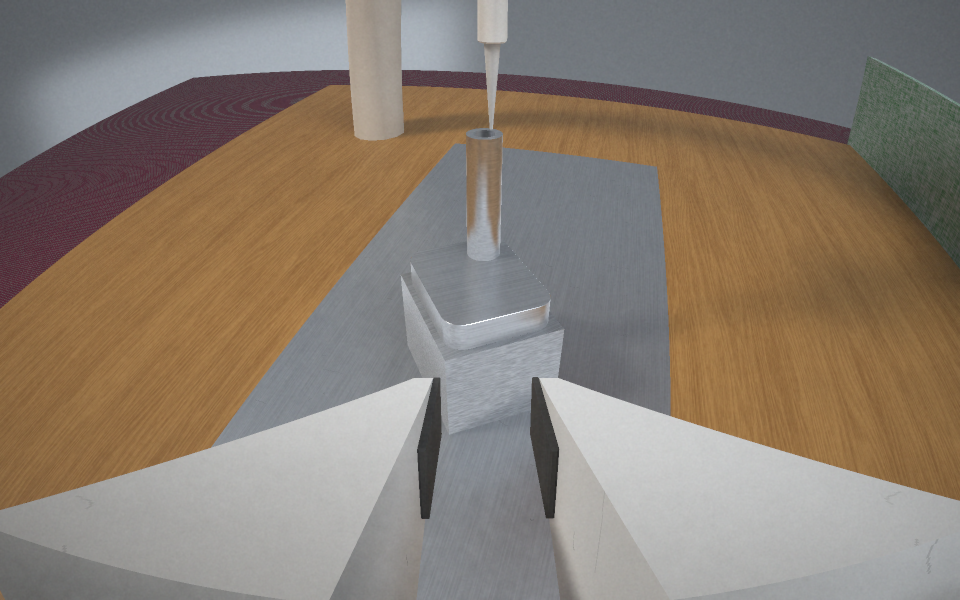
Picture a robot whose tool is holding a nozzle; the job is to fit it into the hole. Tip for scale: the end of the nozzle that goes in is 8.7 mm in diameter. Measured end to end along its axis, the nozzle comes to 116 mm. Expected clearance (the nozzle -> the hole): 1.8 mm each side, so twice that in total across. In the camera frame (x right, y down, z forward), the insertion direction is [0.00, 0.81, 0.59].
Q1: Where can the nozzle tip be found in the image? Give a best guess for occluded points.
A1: [491, 129]

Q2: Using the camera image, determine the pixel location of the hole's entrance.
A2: [484, 133]

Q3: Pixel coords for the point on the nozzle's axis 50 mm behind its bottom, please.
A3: [492, 39]

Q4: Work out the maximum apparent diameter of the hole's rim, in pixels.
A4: 23 px

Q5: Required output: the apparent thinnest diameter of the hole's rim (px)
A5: 7 px

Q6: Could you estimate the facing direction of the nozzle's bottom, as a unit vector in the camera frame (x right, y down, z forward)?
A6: [0.00, 0.81, 0.59]

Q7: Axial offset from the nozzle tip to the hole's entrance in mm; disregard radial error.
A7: 0.2 mm

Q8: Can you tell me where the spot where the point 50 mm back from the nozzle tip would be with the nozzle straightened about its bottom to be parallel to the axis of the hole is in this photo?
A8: [492, 39]

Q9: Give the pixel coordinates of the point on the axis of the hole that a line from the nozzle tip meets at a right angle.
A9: [484, 133]

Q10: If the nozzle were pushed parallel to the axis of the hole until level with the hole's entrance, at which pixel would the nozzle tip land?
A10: [491, 129]

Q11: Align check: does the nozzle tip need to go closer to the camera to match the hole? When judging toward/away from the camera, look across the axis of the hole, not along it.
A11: yes

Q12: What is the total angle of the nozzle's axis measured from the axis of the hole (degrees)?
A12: 0 degrees
